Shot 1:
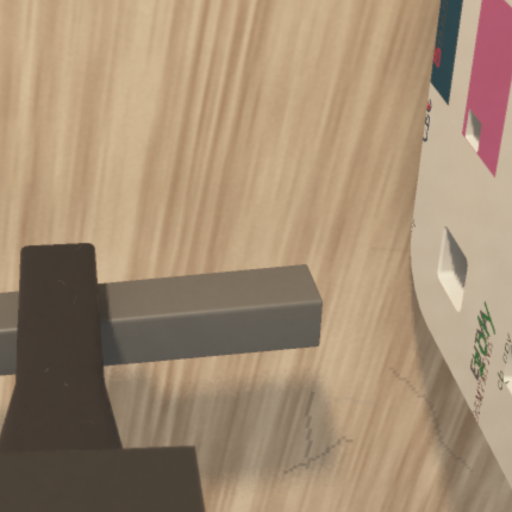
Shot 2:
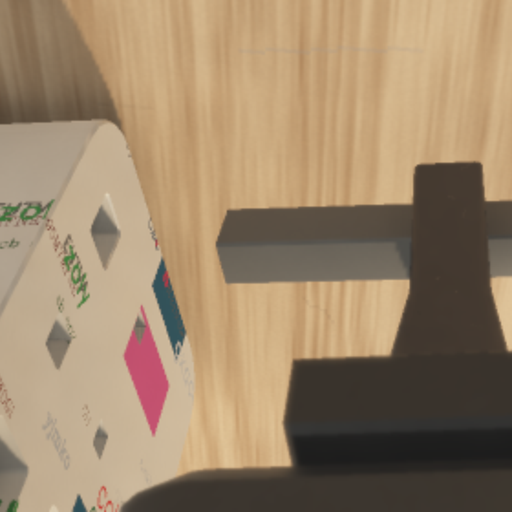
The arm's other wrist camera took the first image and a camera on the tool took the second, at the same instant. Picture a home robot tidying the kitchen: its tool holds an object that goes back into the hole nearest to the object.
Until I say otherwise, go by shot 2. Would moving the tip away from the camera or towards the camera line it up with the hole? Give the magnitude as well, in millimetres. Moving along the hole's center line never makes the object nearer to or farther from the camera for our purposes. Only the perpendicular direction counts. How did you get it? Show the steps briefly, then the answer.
Shot 2: tip at (226, 246), hole at (106, 231)
Shot 1: tip at (313, 304), hole at (452, 268)
Let g be the gap along the axis, d the offset away from shot 2's camera, and s the offset downward in shot 2
s ≈ 2.8 mm
In shot 2 it looks 16.5 mm out along the axis: 0.93 g + 0.38 d = 16.5
In shot 1 it looks 3.4 mm across the axis (down is positive): -0.99 d - 0.16 s = 3.4
Solving: g = 19.3 mm, d = -3.9 mm
Answer: Away, 3.9 mm

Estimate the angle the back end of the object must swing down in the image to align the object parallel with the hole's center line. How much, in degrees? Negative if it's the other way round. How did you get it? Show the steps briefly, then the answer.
Tip at (226, 246)
30 mm back along its center line: (433, 240)
If it were straight, that would be at (433, 238)
The difference has a component of 1.8 px down in the image
At about 7.15 px/mm, that's 1.8 / 7.15 = 0.3 mm
Its back end leans asin(0.3 / 30) = 1° that way, so its tip points up in the image
Answer: -1

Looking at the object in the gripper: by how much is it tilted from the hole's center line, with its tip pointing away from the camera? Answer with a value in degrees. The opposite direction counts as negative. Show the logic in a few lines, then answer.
If it were straight, the object would be seen about 75° from end-on
It's seen about 73° from end-on
Its back end leans 75 - 73 = 2° towards the camera, so its tip points away from the camera
Answer: +2
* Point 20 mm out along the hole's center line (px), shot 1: (300, 278)
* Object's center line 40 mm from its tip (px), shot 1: (5, 333)
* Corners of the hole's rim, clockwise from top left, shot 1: (445, 226), (467, 262), (459, 312), (437, 274)
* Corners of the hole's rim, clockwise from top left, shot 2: (107, 193), (121, 232), (105, 270), (90, 230)
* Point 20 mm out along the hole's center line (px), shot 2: (237, 226)
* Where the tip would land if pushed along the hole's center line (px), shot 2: (95, 251)
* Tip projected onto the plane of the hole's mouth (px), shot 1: (464, 295)

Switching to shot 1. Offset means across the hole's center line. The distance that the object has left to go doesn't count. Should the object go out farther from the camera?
Yes

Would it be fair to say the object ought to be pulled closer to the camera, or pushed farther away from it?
pushed

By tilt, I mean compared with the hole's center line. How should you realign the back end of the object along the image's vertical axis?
Tilt it up
